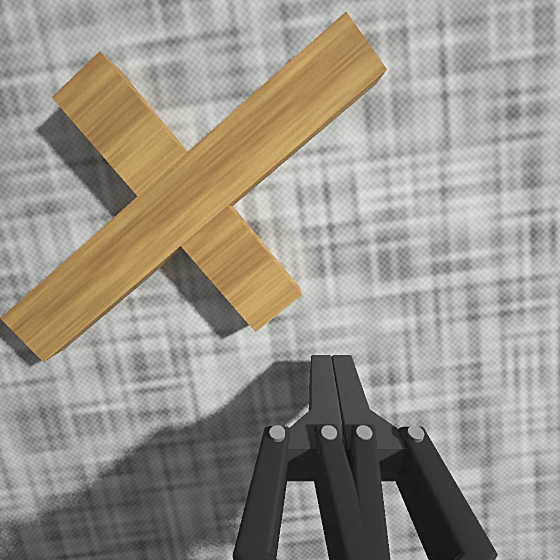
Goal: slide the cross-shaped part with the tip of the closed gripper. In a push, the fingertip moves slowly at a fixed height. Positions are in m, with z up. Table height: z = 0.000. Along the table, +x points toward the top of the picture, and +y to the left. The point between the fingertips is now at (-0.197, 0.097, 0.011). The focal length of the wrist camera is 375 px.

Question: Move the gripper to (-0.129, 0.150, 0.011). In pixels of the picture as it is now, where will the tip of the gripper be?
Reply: (183, 191)

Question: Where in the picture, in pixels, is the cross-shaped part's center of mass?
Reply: (187, 201)

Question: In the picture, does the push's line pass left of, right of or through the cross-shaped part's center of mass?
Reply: Through it

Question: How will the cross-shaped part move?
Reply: It slides along with almost no turn.
